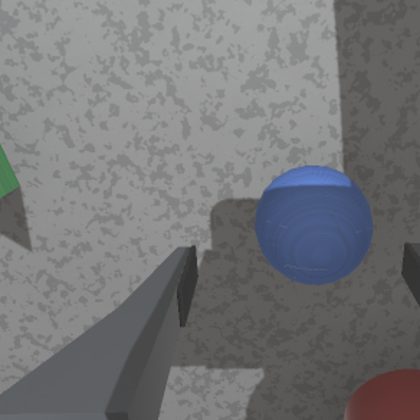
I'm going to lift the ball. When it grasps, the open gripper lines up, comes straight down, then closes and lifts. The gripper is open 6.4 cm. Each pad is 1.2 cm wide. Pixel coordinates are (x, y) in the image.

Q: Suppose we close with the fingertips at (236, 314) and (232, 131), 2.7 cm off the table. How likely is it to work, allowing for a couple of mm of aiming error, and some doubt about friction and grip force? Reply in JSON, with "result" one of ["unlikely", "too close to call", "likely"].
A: {"result": "unlikely"}
